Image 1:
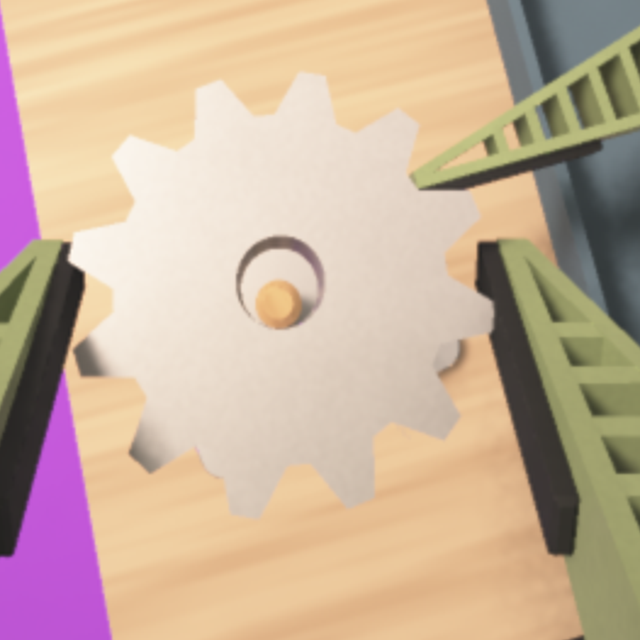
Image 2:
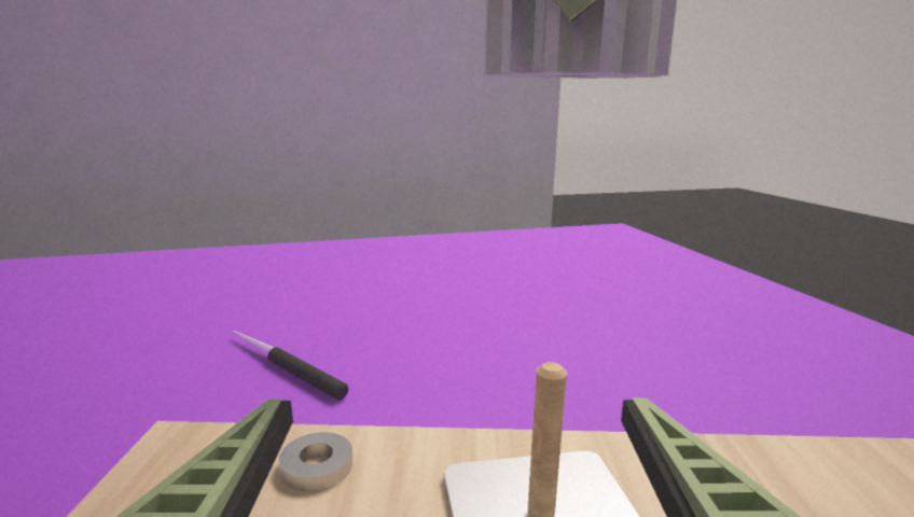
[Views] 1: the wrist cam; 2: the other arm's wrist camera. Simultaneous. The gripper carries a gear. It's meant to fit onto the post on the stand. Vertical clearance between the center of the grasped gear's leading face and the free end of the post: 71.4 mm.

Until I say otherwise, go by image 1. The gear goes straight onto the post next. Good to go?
Yes. It's lined up and straight, so push it straight on.
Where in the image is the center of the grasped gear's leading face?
(279, 288)
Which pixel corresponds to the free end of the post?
(278, 303)
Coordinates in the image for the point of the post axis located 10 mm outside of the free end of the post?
(278, 302)
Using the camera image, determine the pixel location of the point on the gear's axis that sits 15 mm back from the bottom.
(280, 283)
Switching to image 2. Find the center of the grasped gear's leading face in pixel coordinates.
(573, 75)
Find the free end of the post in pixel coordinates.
(552, 366)
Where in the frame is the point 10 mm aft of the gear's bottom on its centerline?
(576, 26)
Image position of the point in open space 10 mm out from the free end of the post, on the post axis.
(554, 331)
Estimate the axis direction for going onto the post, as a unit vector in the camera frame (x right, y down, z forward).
[-0.02, 0.96, 0.29]
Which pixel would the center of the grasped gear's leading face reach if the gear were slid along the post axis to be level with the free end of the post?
(551, 366)
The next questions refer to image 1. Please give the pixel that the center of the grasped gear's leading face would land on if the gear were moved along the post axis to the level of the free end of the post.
(278, 304)
